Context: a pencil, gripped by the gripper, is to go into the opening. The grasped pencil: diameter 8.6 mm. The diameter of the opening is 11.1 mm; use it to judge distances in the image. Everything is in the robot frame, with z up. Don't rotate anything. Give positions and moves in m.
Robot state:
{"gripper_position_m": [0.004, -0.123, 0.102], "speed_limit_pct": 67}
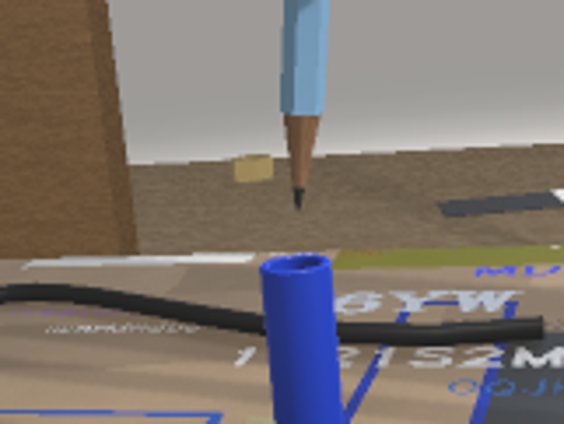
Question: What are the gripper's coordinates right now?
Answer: [0.004, -0.123, 0.102]
